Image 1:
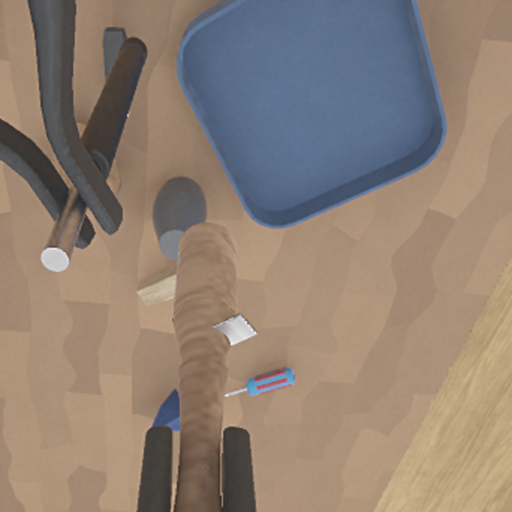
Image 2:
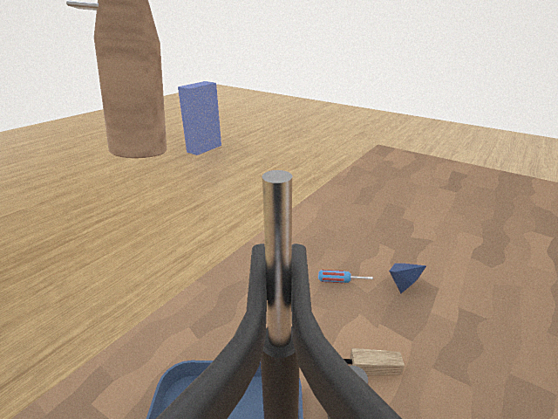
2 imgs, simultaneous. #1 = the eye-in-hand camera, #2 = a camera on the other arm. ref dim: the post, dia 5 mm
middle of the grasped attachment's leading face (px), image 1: (208, 245)
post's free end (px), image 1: (55, 259)
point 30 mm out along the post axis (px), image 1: (12, 370)
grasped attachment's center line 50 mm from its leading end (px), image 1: (197, 506)
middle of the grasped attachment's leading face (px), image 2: (138, 151)
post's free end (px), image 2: (277, 176)
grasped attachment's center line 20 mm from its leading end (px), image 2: (127, 33)
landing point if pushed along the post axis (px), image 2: (139, 155)
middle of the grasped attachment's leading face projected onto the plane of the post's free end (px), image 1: (208, 243)

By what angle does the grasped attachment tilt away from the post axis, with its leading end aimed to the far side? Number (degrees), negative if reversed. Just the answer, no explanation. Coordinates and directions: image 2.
-5

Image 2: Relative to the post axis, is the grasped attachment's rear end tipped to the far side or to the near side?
far side

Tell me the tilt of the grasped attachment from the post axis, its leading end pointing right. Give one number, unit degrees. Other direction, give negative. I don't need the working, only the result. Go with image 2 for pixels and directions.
-6

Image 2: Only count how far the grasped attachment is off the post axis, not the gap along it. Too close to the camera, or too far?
Too far.

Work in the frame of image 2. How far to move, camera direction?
16.0 mm toward the camera.

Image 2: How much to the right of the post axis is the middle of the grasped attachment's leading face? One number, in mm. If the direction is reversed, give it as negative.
-23.2

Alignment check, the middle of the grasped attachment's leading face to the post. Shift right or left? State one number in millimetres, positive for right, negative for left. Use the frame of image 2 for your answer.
23.2
